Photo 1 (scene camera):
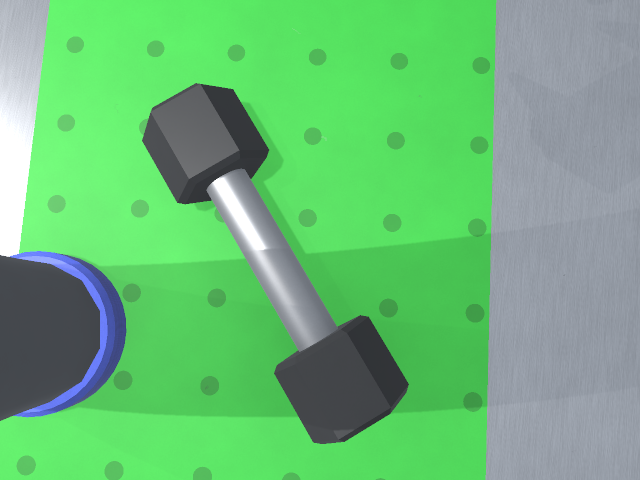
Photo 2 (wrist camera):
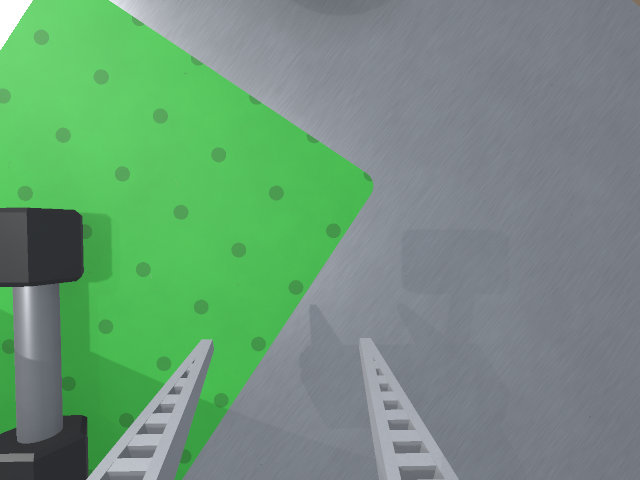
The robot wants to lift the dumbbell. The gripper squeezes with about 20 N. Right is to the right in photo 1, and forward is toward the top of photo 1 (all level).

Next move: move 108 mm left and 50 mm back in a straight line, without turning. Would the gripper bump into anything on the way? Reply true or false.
false
